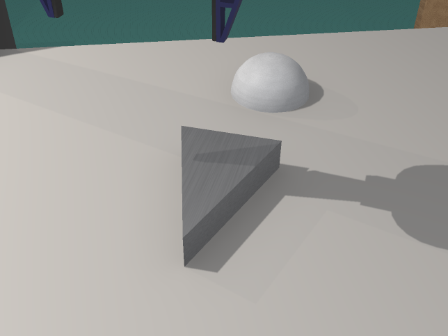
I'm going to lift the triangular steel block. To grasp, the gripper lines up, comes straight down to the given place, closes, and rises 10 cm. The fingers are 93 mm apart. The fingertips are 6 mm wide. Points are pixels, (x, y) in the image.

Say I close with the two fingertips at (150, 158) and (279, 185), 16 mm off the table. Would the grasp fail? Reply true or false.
false
